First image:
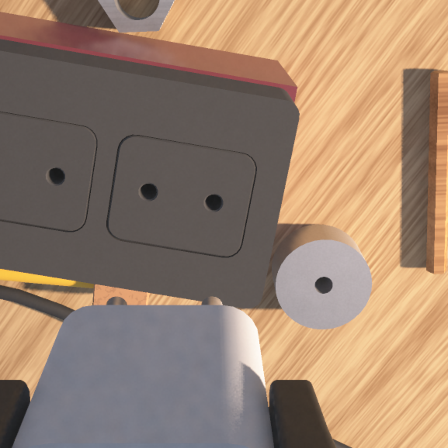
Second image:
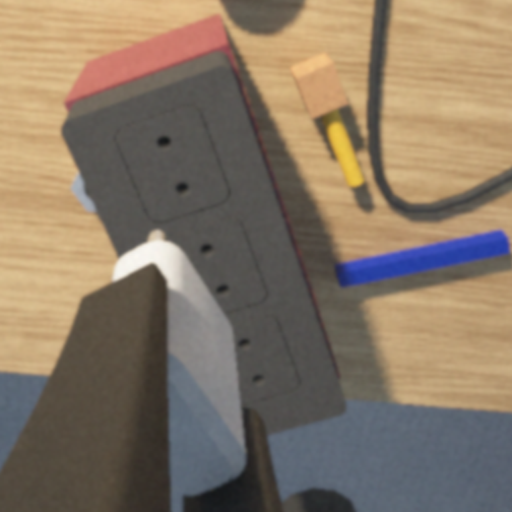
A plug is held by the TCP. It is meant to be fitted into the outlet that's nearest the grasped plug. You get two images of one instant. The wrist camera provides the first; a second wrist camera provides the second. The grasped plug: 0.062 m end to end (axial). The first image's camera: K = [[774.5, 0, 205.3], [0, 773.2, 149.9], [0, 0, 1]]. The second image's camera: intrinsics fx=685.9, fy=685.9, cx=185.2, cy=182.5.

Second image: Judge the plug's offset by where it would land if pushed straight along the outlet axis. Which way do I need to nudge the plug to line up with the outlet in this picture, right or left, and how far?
Left, 2 mm

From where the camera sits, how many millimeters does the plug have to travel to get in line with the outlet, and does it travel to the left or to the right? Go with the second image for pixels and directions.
2 mm, to the left

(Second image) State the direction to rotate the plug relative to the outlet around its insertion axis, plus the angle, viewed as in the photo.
clockwise, 10°
